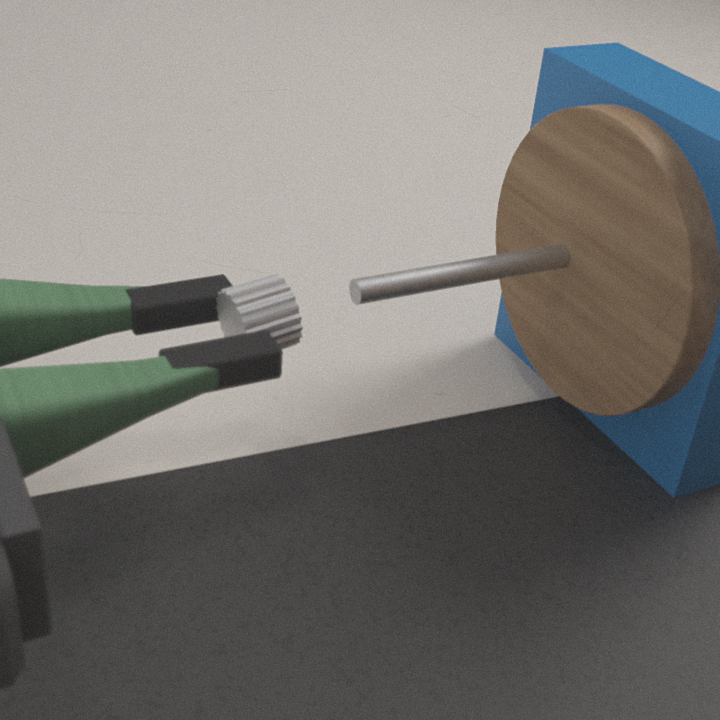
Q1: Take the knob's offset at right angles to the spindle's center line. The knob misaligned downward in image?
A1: Yes
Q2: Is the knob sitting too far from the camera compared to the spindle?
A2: Yes
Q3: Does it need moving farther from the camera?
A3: No.
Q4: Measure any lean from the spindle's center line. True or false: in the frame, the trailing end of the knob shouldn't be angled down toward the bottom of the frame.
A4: True
